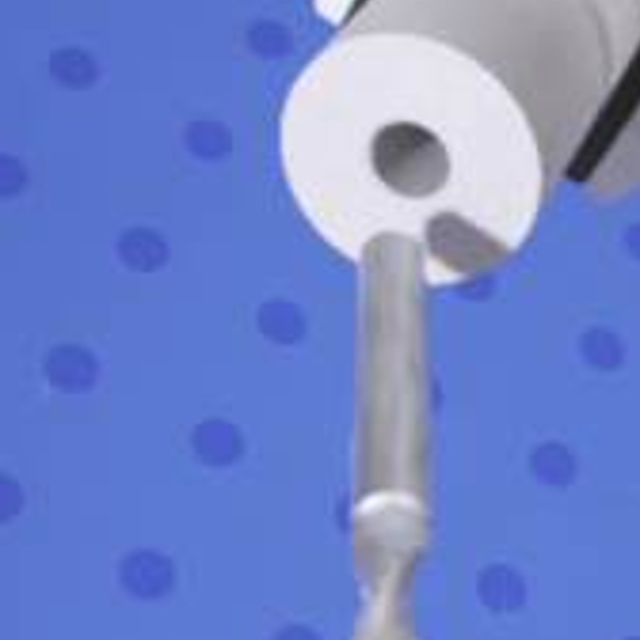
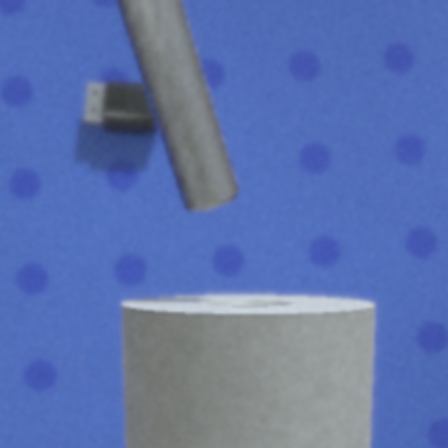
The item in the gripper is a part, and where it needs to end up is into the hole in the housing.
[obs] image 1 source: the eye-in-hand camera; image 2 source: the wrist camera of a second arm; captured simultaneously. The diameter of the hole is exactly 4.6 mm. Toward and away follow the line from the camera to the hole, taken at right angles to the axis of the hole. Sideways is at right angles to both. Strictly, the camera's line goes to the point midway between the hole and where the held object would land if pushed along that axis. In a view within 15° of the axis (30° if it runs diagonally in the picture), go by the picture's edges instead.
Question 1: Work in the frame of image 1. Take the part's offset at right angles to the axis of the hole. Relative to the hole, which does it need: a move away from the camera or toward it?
toward

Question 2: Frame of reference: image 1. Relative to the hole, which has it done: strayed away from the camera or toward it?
away

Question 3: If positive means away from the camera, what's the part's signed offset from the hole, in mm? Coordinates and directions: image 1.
+1.6 mm

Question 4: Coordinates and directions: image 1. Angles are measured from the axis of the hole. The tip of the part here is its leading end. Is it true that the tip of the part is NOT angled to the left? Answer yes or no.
no

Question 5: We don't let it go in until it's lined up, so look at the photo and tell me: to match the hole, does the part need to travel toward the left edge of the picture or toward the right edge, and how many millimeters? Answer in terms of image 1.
Toward the left edge, 2.2 mm

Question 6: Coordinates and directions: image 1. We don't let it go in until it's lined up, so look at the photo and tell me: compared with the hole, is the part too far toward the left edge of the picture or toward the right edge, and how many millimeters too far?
Toward the right edge, 2.2 mm

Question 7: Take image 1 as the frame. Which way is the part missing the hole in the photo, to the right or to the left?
It's missing it to the right.
